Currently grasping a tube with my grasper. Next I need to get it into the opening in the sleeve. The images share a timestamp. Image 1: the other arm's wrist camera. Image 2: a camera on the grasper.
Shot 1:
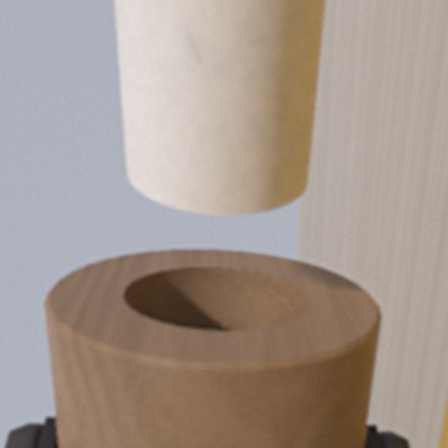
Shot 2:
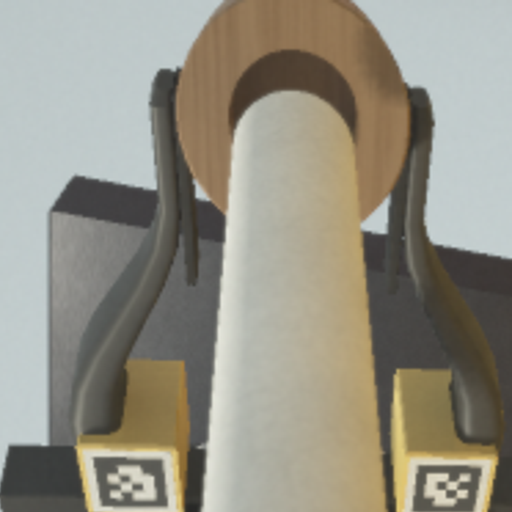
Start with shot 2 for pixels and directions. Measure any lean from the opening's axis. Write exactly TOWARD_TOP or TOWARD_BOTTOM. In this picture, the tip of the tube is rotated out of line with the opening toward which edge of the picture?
TOWARD_TOP
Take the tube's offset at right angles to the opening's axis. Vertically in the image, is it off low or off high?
Low
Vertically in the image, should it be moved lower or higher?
Higher
